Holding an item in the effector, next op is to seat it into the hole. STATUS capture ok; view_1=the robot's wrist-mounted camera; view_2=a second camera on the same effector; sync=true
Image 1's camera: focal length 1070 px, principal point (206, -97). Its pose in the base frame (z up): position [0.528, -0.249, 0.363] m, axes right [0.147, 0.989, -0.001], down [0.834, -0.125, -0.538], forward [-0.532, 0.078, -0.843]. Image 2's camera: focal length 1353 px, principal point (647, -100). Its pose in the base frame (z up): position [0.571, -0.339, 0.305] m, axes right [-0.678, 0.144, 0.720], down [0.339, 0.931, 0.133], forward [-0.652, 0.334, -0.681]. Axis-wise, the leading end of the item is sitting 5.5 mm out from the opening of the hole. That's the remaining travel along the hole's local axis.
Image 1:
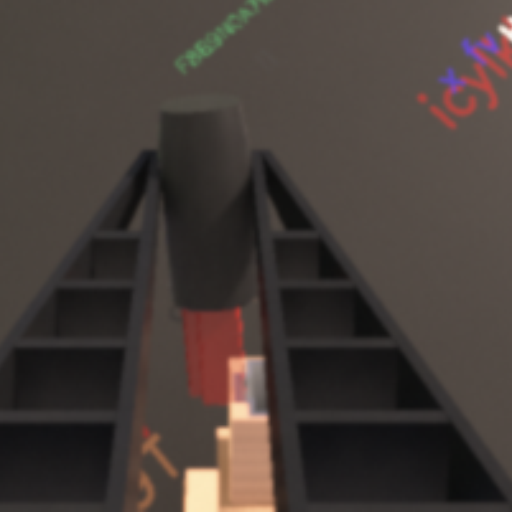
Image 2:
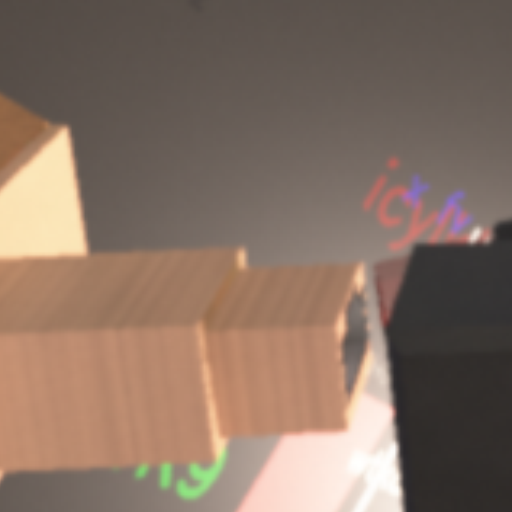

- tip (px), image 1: (224, 387)
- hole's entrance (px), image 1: (274, 387)
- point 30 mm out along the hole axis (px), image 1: (277, 225)
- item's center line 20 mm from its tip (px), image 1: (213, 263)
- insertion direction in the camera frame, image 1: [0.00, 0.97, 0.23]
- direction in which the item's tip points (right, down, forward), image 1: [0.09, 1.00, 0.01]
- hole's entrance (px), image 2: (355, 344)
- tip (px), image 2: (382, 312)
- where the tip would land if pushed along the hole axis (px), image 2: (336, 314)
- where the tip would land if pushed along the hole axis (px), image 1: (224, 417)

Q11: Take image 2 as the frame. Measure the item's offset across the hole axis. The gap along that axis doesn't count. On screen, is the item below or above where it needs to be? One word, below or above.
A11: above

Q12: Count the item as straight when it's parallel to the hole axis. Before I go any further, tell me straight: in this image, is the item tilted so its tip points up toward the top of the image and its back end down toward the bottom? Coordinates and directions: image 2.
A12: No

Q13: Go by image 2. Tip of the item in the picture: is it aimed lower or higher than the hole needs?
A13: lower

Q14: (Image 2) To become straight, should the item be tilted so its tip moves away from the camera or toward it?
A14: It should be tilted so its tip moves away from the camera.

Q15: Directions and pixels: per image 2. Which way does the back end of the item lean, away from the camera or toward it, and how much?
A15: Away from the camera, 8 degrees.

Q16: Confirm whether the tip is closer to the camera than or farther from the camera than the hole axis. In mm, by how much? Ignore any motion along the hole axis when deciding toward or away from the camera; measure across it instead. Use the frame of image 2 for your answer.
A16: 11 mm closer

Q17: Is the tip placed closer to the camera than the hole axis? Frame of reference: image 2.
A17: yes

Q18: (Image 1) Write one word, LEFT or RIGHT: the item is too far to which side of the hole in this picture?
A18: LEFT
